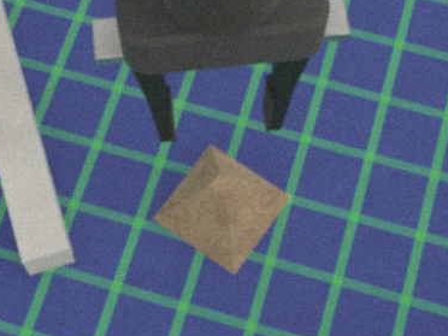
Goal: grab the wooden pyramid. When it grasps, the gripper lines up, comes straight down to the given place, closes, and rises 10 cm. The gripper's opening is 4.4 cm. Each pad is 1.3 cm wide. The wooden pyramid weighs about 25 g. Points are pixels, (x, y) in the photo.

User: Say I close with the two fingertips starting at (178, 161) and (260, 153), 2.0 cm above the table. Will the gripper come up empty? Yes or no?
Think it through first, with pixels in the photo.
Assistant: Way in: clear.
The fingers overlap it by 0.6 cm from their tips.
They meet a corner or a slope.
That's too steep for friction to hold.
Answer: Yes
